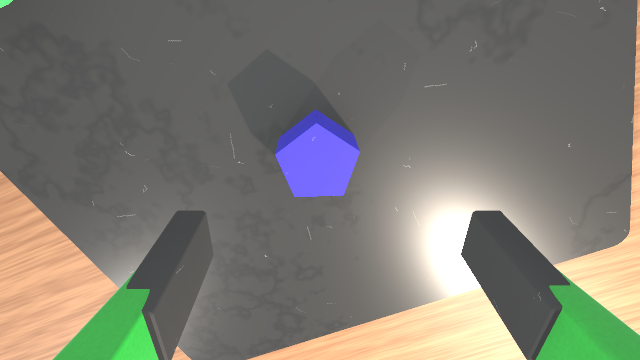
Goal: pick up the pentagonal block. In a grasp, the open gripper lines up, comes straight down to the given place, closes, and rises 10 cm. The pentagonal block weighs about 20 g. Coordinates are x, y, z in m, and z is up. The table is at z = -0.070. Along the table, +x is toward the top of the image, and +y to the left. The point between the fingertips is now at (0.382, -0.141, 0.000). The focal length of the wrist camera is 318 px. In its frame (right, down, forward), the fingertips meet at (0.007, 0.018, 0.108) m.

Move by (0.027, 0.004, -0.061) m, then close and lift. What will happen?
A finger catches its edge, and pushes it aside.

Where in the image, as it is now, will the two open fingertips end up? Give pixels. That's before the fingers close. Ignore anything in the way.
(228, 107) and (413, 108)
